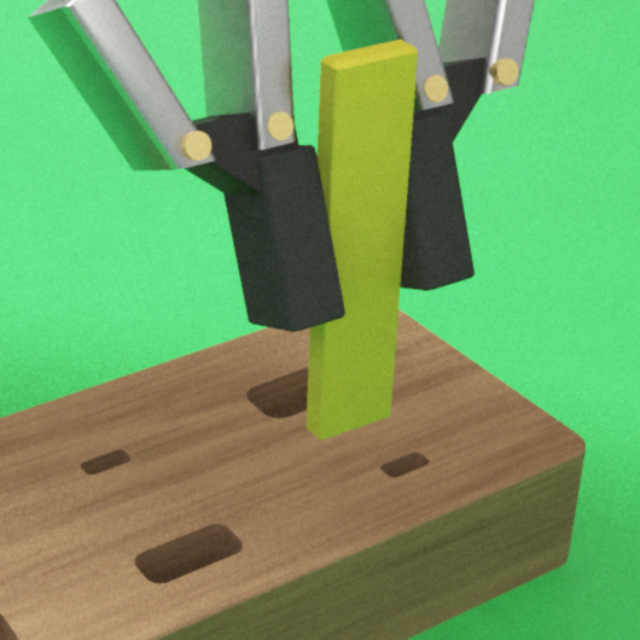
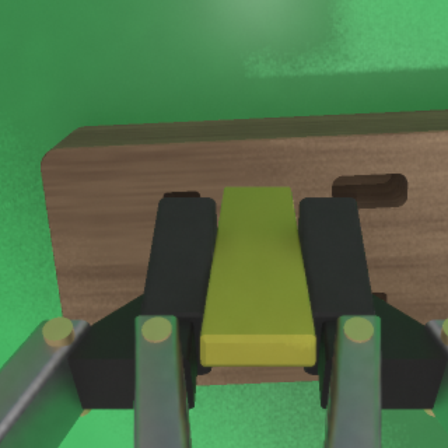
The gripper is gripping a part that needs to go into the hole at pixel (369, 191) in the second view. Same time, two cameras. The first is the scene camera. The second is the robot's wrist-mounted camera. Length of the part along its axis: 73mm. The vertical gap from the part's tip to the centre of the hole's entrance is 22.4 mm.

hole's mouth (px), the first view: (188, 553)
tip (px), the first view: (348, 424)
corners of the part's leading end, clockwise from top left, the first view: (310, 430), (375, 408), (385, 418), (320, 440)
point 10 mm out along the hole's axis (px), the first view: (188, 511)
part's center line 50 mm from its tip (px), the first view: (362, 180)
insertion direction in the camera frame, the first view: [0.02, 0.87, 0.50]
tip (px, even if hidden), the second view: (257, 195)
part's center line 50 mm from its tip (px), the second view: (257, 283)
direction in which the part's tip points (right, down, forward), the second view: [0.00, -0.31, 0.95]
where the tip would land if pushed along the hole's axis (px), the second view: (257, 171)
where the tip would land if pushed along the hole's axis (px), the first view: (342, 519)

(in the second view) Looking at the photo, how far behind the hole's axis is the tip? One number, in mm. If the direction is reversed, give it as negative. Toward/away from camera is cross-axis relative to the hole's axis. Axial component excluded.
-14.4

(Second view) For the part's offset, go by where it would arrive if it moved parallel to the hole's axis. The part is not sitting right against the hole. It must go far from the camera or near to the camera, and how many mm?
Far from the camera, by 14.4 mm.

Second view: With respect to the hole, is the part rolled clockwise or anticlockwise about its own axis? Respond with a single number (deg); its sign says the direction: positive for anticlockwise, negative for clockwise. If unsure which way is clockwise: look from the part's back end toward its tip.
-3

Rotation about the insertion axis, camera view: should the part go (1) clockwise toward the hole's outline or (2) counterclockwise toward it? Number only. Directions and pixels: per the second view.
2

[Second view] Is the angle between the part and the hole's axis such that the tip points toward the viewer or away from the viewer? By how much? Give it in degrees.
0°
